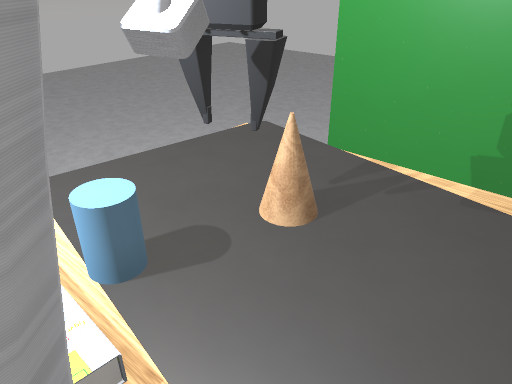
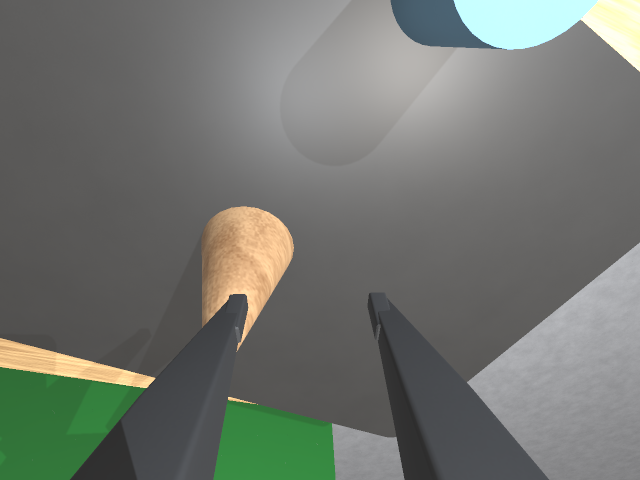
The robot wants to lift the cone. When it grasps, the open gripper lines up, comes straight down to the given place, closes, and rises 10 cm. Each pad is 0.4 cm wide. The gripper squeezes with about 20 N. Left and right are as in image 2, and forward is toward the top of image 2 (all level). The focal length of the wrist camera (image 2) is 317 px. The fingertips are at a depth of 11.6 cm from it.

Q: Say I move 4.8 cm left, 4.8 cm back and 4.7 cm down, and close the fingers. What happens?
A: It's held firmly, and lifts cleanly.

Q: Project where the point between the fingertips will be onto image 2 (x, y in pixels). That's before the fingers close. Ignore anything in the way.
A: [225, 308]

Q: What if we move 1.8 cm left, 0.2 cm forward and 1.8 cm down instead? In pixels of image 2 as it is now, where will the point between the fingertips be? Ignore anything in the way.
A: [264, 266]

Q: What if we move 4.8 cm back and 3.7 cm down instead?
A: [309, 319]

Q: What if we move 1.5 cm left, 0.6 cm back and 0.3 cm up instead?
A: [267, 320]

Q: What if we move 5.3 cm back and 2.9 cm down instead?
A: [309, 336]
